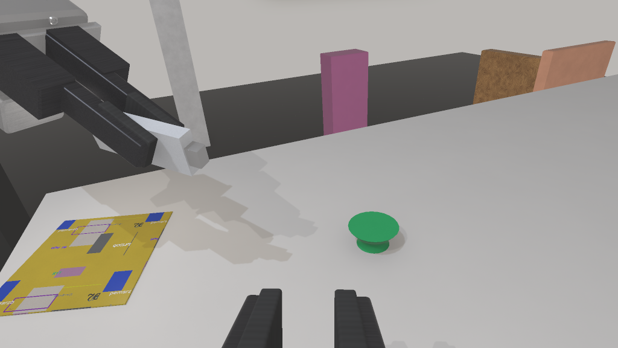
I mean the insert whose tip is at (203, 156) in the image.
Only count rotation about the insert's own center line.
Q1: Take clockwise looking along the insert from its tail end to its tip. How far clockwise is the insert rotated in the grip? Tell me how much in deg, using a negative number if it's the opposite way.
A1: 12
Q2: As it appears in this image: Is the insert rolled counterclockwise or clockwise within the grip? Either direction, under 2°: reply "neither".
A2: counterclockwise
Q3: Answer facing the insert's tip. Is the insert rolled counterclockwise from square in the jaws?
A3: yes
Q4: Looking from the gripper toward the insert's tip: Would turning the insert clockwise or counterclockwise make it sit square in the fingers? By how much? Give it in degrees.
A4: 12° counterclockwise
